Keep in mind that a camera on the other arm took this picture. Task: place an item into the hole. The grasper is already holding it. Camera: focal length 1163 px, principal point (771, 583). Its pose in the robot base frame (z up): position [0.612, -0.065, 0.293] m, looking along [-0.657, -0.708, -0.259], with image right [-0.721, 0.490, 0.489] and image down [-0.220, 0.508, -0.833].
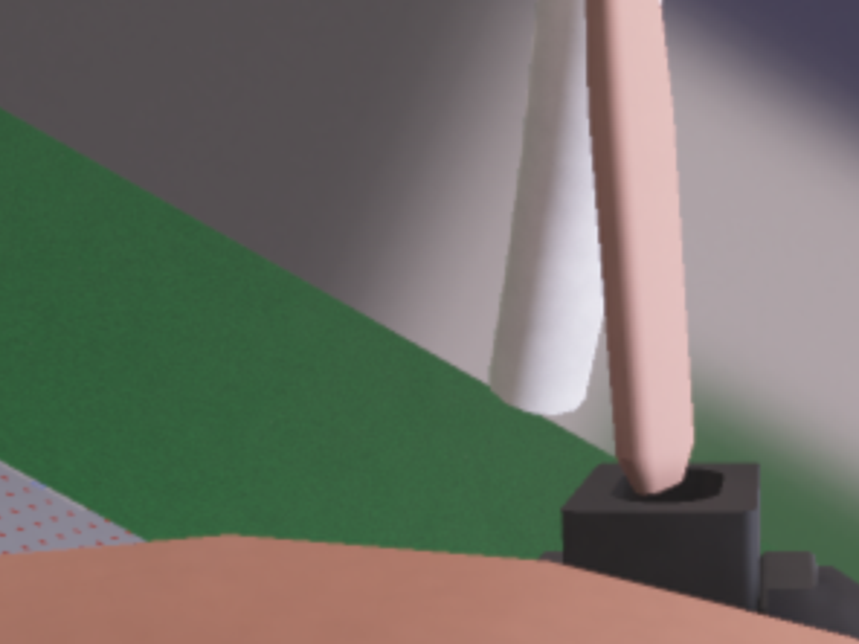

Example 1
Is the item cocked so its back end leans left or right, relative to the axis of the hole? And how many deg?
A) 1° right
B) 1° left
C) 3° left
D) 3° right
C

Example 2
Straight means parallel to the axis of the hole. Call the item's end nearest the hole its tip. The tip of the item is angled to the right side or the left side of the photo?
It is angled to the right side.

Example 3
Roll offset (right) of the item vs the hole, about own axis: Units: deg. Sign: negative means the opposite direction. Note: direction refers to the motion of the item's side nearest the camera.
-21

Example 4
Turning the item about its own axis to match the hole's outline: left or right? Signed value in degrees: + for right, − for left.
21

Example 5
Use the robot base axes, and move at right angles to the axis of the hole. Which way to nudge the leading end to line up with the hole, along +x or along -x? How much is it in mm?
-x, 3.3 mm

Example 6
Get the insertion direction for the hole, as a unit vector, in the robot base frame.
[-0.39, 0.30, -0.87]

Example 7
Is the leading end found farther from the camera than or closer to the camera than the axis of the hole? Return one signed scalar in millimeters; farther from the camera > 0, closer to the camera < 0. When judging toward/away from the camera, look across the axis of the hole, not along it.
-4.7

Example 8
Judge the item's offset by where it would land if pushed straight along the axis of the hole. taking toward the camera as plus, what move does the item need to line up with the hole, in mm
-4.7 mm

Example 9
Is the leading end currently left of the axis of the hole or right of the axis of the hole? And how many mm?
left, 1.2 mm

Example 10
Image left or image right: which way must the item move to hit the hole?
Image right

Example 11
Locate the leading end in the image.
(658, 486)

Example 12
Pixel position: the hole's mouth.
(669, 484)

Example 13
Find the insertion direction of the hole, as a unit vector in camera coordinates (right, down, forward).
[0.00, 0.96, 0.27]

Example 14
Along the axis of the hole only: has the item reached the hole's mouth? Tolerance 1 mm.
yes

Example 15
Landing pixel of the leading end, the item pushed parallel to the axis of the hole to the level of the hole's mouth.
(658, 492)

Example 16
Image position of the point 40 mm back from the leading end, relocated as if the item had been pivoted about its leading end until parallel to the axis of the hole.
(647, 69)
